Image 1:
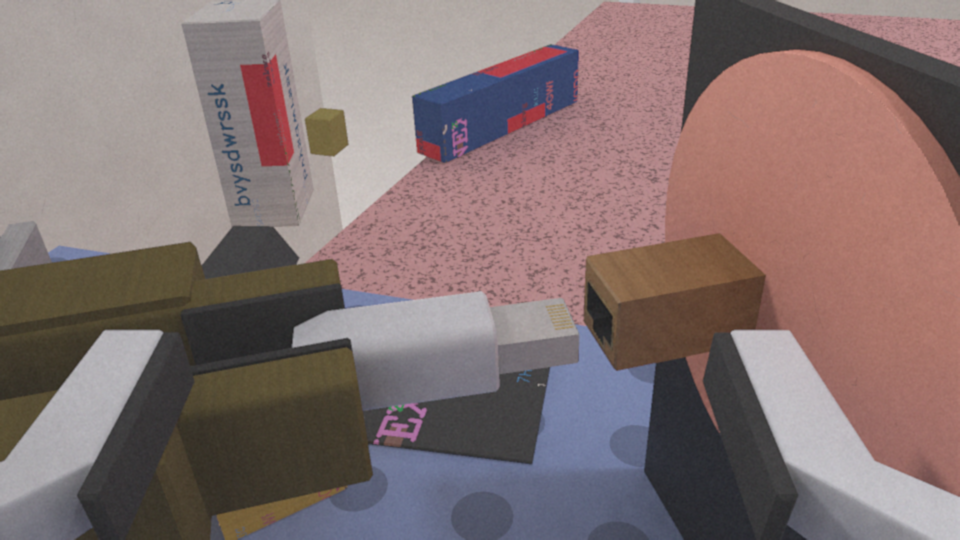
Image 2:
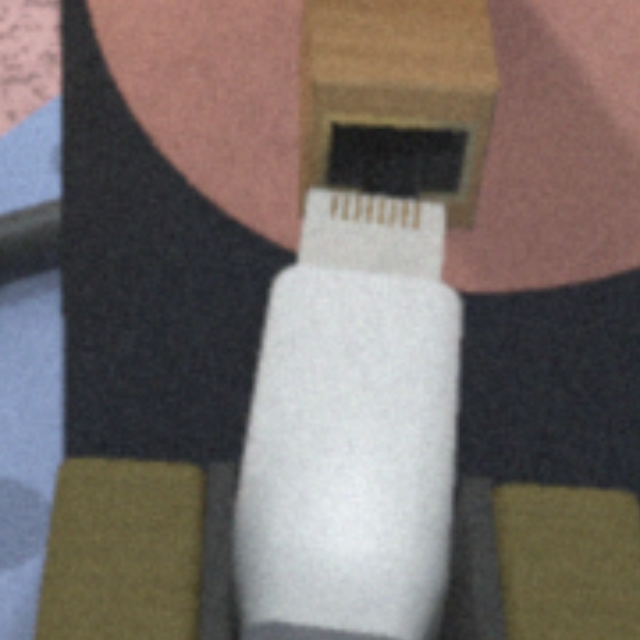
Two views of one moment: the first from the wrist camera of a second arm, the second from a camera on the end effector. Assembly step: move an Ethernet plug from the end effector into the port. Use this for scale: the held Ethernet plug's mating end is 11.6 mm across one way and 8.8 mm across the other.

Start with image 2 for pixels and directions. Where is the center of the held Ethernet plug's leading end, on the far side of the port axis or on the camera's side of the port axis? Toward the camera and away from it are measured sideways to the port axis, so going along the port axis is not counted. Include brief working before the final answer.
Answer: Image 2: leading end at [373, 226], port at [395, 158]
Image 1: leading end at [571, 329], port at [599, 312]
Let g be the gap along the axis, d the offset away from image 2's camera, and s the offset to the right in image 2
s ≈ -2.3 mm
In image 2 it looks 5.7 mm out along the axis: 0.58 g + 0.82 d + 0.01 s = 5.7
In image 1 it looks 5.7 mm out along the axis: 0.94 g + 0.16 d - 0.29 s = 5.7
Solving: g = 4.7 mm, d = 3.6 mm
Final answer: far side

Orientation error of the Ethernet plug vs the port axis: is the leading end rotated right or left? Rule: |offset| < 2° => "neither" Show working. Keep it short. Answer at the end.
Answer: Leading end at [373, 226]
30 mm back along its center line: [346, 470]
If it were straight, that would be at [384, 472]
The difference has a component of 37.4 px left
At about 13.52 px/mm, that's 37.4 / 13.52 = 2.8 mm
Its rear end leans asin(2.8 / 30) = 5° that way, so its leading end points right
Final answer: right

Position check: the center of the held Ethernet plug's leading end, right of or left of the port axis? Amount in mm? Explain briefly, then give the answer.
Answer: Leading end at [373, 226], port at [395, 158]
Gap along the axis ≈ 4.8 mm
Pushed straight in, it lands at [371, 193]
Its miss has a component of 26.1 px left
Scale that way ≈ 11.51 px/mm
Offset = 26.1 / 11.51 = 2.3 mm
Final answer: left, 2.3 mm
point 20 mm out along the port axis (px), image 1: [493, 332]
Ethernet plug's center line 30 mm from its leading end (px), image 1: [410, 351]
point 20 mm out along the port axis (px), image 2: [405, 305]
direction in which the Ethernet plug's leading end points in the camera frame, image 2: [0.13, -0.67, 0.73]
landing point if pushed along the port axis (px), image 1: [595, 324]

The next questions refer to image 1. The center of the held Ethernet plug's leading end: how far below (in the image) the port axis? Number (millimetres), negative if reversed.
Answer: 2.0

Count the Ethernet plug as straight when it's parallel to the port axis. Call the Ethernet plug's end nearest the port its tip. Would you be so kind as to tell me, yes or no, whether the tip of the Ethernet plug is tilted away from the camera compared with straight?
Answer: No

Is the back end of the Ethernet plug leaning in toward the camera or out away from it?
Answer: away
